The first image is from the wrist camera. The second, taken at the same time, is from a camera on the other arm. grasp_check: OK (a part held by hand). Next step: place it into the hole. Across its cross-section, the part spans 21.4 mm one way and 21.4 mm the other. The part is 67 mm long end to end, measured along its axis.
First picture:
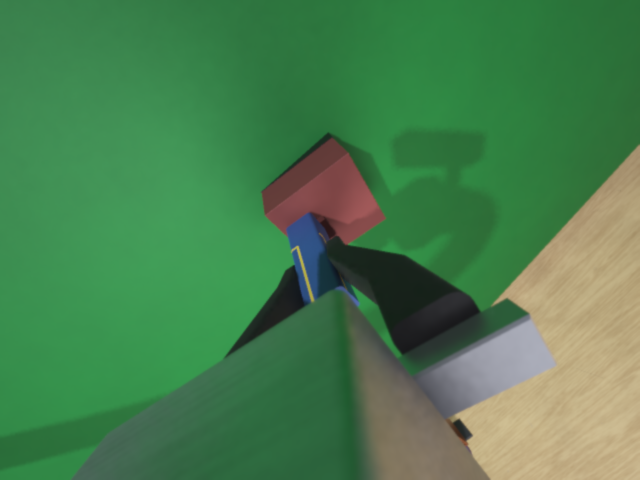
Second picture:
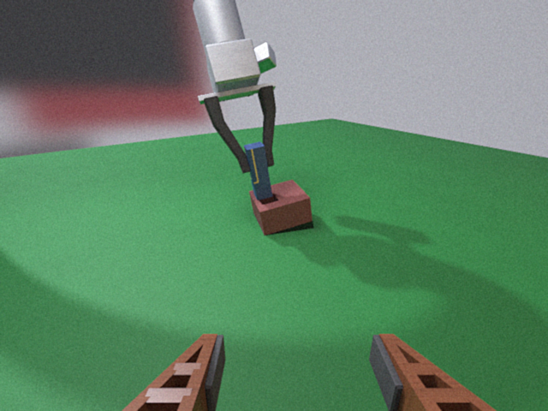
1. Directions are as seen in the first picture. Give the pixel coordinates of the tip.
(306, 229)
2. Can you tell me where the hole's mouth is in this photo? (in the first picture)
(318, 233)
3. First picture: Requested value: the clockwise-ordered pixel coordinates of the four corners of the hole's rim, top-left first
(297, 233), (322, 215), (337, 234), (314, 250)
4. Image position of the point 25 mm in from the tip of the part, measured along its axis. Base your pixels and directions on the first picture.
(314, 252)
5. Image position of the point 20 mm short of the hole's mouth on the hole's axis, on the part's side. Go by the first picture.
(325, 250)
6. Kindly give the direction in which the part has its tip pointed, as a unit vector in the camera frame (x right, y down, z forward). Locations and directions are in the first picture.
[-0.24, -0.59, 0.77]
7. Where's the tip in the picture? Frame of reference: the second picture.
(263, 194)
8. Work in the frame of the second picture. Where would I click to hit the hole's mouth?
(268, 198)
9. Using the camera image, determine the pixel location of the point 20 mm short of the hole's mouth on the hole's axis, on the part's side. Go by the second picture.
(265, 185)
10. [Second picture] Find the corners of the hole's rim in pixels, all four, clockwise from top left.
(258, 197), (273, 193), (279, 200), (262, 204)
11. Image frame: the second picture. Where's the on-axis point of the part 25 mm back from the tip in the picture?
(259, 177)
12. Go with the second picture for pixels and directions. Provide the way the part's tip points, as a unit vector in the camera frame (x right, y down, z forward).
[0.14, 0.85, 0.50]
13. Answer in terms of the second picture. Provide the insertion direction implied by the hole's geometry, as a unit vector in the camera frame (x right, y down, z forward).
[0.14, 0.85, 0.50]
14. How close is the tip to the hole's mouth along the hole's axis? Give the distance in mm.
2.0 mm
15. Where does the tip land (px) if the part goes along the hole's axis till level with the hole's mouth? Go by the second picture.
(263, 196)
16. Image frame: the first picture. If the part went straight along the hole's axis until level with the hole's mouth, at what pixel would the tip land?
(305, 228)
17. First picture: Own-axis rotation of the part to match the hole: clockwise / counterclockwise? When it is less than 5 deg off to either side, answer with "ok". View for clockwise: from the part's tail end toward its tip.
ok
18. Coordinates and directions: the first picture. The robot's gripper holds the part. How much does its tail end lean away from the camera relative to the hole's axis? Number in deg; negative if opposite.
0
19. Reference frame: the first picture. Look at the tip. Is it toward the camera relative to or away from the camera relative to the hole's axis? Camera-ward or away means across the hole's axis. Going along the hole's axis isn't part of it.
Toward
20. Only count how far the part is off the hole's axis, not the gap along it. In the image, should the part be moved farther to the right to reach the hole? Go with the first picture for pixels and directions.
Yes
